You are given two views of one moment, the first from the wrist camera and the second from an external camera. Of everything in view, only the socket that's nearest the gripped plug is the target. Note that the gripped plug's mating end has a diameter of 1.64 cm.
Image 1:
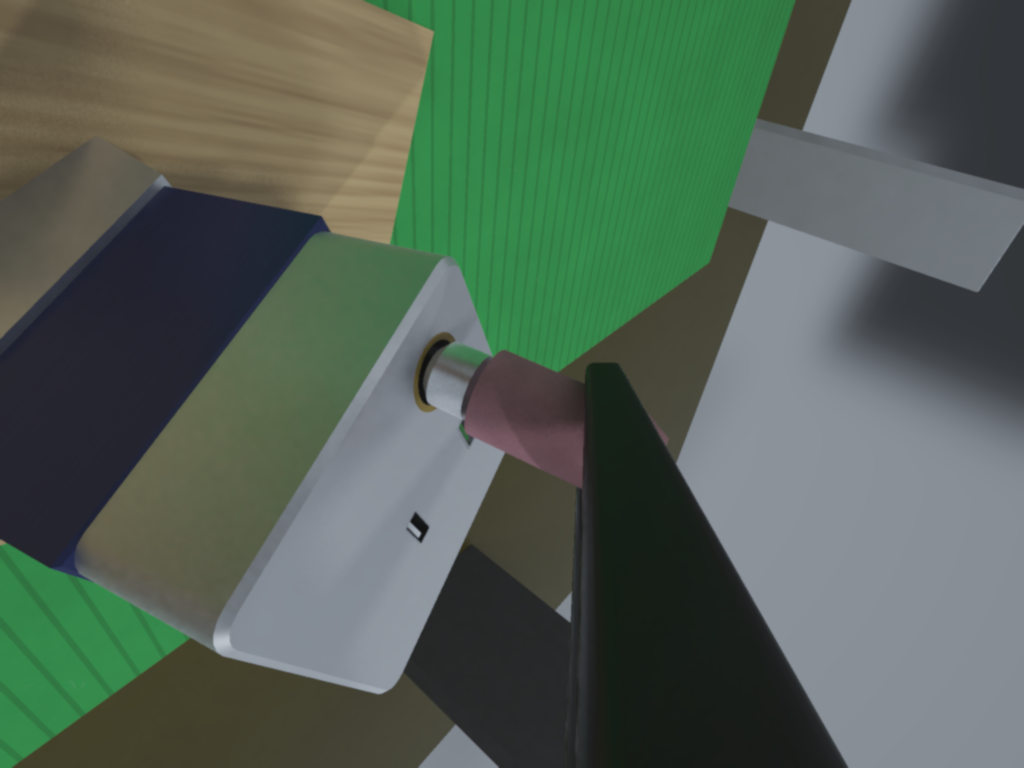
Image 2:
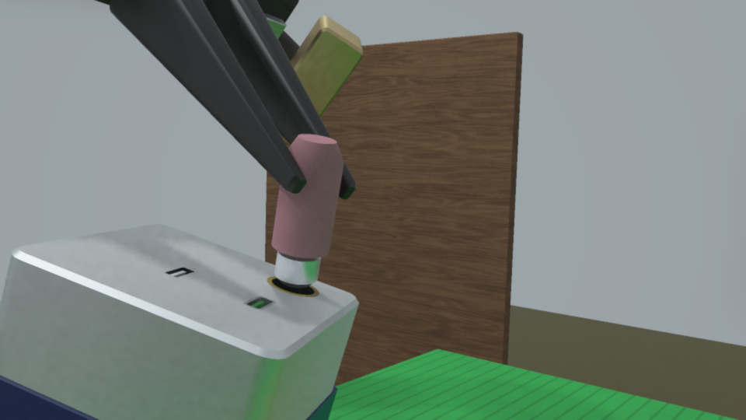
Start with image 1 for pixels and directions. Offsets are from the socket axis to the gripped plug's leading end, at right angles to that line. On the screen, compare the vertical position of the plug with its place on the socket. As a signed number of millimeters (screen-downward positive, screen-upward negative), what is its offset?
-0.7 mm
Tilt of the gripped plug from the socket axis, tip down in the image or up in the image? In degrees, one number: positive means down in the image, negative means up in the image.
-8
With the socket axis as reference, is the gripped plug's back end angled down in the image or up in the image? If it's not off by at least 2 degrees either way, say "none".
down
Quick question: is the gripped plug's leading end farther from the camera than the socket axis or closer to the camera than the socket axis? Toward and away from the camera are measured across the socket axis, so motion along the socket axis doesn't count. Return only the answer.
closer
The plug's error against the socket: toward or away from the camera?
Toward
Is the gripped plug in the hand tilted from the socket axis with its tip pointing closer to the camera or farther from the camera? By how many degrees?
closer, 6 degrees
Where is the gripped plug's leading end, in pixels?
(436, 369)
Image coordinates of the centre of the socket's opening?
(437, 372)
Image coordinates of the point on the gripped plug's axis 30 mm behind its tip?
(549, 420)
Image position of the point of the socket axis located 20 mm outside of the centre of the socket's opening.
(510, 393)
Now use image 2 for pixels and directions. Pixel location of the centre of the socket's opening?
(293, 286)
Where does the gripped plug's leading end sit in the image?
(295, 281)
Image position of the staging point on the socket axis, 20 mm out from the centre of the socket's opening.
(307, 236)
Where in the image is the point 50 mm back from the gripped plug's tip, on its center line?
(315, 153)
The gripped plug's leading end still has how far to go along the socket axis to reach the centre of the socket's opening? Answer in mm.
1.2 mm
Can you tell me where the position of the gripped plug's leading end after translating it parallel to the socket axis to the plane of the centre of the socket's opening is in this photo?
(294, 284)
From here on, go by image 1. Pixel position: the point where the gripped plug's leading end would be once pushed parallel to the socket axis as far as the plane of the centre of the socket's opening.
(432, 368)
